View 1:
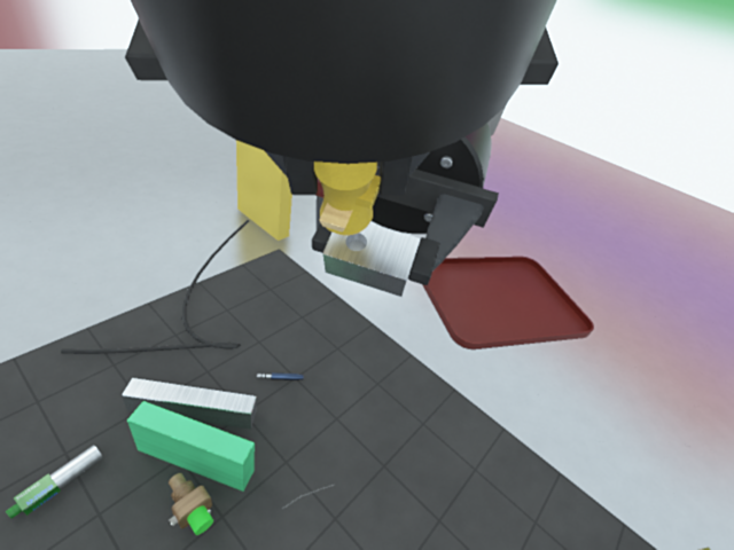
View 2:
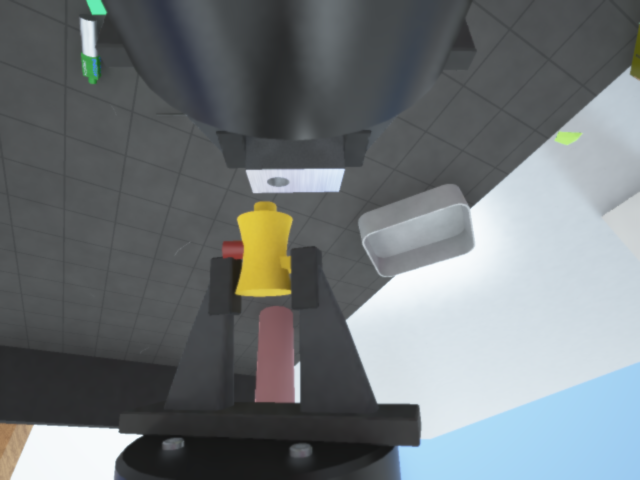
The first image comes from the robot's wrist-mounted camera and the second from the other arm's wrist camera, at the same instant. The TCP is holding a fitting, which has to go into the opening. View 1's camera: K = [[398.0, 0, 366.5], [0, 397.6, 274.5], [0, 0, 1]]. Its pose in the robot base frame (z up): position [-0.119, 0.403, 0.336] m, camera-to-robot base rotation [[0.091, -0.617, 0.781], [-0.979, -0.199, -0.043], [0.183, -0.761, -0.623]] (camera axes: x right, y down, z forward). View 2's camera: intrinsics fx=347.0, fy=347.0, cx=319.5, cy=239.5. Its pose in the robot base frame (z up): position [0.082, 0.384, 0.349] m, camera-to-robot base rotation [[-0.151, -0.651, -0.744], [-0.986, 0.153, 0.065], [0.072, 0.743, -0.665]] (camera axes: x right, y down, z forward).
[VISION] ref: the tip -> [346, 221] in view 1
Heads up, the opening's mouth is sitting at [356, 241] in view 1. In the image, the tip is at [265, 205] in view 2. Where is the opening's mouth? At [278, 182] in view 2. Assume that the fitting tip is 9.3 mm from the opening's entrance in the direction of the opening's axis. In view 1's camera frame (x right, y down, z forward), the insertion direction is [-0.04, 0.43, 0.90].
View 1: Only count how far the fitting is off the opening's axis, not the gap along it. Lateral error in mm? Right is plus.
-3.7 mm

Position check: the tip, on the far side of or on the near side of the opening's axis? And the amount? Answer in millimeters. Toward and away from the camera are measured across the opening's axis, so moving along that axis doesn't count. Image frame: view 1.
Far side, 3.0 mm

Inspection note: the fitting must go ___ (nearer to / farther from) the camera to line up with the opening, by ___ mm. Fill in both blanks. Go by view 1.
Nearer to, 3.0 mm

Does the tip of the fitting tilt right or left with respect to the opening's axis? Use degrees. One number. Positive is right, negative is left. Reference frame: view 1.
0

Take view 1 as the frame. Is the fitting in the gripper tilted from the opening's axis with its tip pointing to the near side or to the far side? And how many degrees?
0°

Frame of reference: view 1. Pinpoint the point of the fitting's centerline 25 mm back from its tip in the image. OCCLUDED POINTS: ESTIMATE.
[345, 175]

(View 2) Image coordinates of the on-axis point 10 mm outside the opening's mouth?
[278, 208]

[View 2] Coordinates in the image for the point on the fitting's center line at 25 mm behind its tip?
[265, 277]

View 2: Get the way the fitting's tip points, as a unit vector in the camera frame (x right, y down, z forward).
[-0.04, -0.96, 0.27]

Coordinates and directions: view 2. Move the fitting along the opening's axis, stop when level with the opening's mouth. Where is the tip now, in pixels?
[265, 180]

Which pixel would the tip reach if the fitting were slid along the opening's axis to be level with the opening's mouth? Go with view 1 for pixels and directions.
[346, 234]

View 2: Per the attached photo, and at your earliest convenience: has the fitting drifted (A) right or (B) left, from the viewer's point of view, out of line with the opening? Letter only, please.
B
